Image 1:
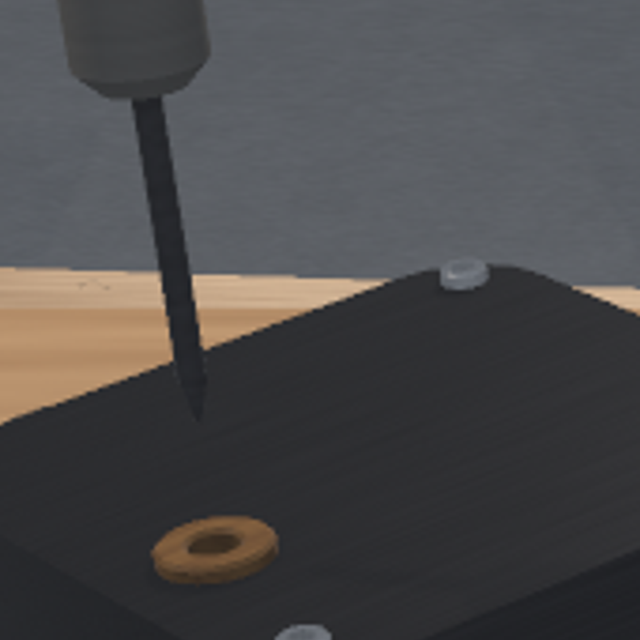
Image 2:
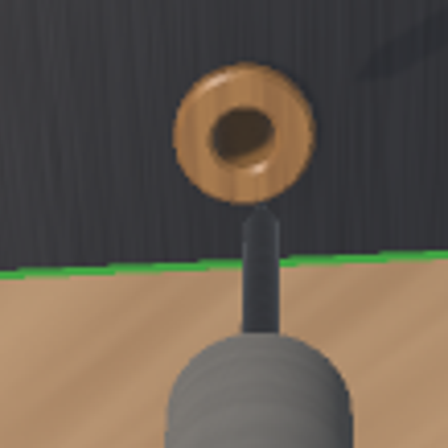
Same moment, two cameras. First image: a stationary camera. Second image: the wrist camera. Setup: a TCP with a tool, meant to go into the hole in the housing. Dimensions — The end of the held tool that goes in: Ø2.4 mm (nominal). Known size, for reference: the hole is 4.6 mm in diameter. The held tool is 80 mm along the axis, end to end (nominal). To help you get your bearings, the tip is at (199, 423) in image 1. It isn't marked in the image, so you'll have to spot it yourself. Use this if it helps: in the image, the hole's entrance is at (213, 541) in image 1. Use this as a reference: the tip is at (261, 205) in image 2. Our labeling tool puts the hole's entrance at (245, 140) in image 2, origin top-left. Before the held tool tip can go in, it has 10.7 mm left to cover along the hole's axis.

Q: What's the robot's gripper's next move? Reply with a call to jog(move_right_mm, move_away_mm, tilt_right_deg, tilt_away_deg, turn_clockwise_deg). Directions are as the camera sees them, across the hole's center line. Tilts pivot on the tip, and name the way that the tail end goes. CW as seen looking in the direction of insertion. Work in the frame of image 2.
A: jog(-0.9, 0.1, 2, 2, 0)
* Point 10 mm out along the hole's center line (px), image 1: (193, 429)
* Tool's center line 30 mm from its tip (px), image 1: (139, 56)
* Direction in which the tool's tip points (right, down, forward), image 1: [0.08, 0.86, 0.50]
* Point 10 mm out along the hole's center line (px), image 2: (249, 203)
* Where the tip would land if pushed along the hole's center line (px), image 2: (256, 137)
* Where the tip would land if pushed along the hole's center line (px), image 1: (221, 543)
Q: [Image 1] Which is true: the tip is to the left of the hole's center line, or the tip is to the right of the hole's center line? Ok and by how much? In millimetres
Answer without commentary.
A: Right, 0.6 mm
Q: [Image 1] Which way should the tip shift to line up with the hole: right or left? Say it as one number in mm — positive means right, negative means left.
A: -0.6
